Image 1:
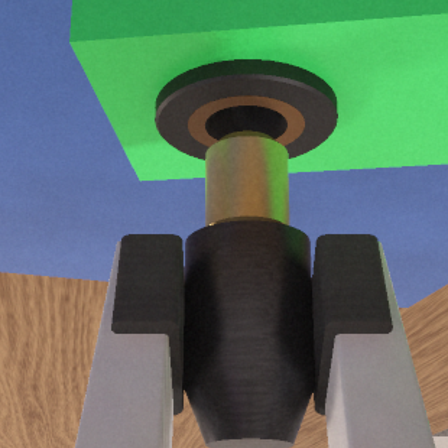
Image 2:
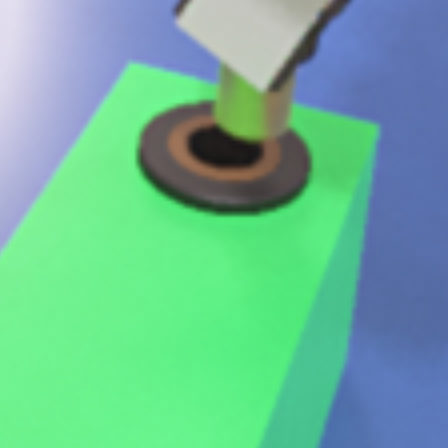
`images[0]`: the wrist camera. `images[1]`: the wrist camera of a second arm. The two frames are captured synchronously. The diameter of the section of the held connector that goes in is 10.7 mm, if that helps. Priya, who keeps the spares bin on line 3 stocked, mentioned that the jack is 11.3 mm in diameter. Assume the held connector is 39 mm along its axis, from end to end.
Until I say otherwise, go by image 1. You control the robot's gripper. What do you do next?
Move the held connector 4 mm further from the camera. Then slide it straight in.

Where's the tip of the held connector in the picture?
(246, 144)

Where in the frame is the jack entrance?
(246, 126)

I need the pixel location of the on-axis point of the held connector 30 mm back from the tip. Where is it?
(248, 369)

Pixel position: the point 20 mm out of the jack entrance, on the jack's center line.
(247, 263)

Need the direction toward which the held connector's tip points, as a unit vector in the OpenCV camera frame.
[0.00, -0.94, 0.33]

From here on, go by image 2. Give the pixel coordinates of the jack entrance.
(224, 147)

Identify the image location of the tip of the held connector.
(251, 126)

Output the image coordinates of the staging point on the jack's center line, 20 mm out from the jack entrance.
(238, 23)

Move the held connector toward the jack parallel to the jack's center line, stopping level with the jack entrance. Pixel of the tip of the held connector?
(247, 155)

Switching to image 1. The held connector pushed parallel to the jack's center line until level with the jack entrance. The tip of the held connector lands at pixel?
(246, 112)
